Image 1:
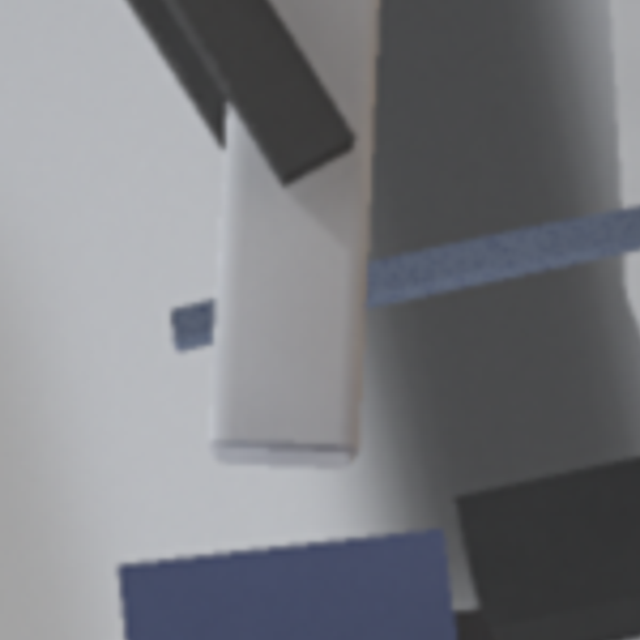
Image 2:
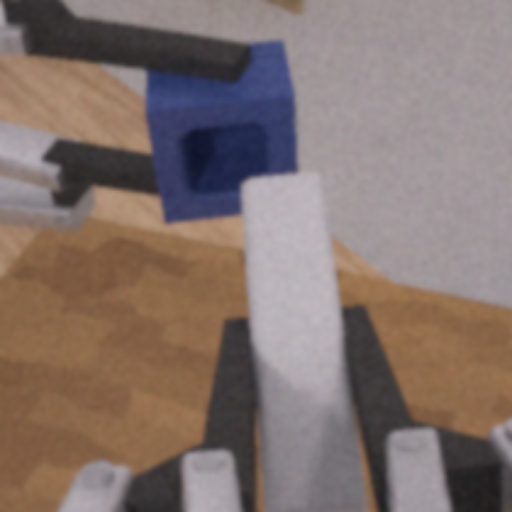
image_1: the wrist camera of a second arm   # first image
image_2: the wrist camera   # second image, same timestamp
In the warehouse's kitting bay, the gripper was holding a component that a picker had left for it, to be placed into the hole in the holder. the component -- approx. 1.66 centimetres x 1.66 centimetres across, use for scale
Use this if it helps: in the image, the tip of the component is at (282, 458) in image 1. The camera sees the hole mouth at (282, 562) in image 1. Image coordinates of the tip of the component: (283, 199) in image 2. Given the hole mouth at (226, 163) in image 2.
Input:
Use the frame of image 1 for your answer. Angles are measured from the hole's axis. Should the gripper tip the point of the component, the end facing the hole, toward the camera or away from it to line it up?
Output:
Toward the camera
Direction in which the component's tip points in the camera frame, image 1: [-0.04, 1.00, 0.01]
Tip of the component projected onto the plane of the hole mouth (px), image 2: (277, 162)
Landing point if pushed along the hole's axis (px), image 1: (294, 570)
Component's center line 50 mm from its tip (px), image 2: (305, 414)
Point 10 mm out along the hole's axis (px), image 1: (271, 468)
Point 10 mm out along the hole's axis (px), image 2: (229, 192)
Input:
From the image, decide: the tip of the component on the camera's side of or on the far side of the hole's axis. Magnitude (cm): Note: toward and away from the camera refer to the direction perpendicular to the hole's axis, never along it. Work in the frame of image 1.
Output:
Far side, 1.11 cm
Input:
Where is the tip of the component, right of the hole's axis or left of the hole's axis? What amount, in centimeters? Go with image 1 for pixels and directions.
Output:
Right, 0.13 cm
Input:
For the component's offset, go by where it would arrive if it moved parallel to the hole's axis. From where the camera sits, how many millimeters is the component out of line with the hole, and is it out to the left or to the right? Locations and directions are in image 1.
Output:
1.3 mm, to the right
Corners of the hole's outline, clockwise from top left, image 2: (179, 134), (265, 124), (270, 190), (189, 199)
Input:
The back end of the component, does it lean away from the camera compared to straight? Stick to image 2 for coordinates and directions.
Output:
Yes
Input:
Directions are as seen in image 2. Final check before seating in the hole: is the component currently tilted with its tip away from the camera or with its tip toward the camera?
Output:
It is tilted with its tip 9° toward the camera.
